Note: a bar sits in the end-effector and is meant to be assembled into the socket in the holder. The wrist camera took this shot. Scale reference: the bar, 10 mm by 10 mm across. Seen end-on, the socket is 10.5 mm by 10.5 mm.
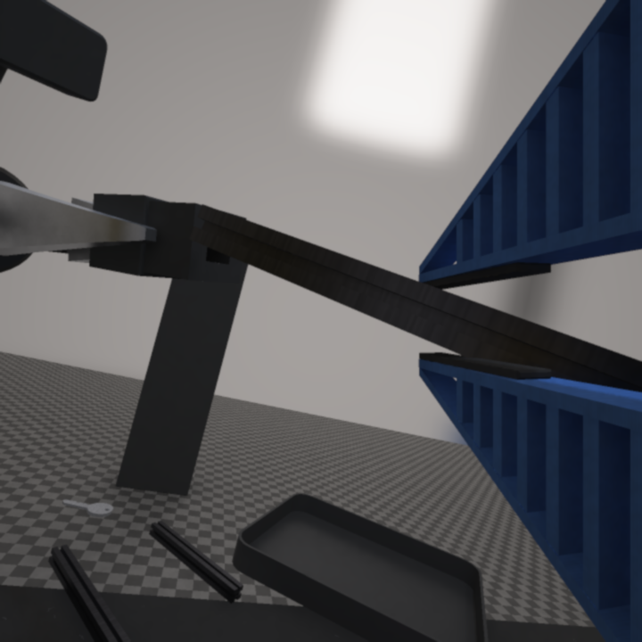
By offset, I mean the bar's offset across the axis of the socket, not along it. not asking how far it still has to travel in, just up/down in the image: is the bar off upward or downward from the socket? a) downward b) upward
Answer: b
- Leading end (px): x=208, y=227
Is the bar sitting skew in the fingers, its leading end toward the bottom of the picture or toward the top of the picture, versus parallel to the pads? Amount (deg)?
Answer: Up, 22.1°
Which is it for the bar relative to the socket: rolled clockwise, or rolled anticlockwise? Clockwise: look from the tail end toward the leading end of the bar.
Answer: Clockwise
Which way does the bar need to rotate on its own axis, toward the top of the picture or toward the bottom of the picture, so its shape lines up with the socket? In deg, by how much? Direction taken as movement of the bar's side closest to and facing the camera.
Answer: Down, 9.1°
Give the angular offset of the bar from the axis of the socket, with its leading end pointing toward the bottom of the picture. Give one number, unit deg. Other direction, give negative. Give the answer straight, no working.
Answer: -11.9
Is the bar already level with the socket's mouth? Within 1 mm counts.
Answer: No
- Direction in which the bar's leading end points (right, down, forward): [-0.81, -0.38, 0.45]
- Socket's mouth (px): x=219, y=246
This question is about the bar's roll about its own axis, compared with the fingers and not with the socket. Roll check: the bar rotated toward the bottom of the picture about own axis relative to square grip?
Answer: No
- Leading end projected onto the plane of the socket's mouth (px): x=187, y=225
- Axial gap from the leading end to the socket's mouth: 9 mm
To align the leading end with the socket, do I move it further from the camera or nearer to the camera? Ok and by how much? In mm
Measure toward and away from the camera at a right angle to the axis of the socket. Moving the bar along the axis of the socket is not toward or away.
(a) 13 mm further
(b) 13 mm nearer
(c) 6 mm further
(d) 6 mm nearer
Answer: a
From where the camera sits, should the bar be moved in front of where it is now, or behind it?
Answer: behind
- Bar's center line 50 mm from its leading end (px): x=362, y=288
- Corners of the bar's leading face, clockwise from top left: x=202, y=204, x=226, y=217, x=214, y=249, x=189, y=239
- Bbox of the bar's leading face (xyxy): [189, 204, 226, 249]
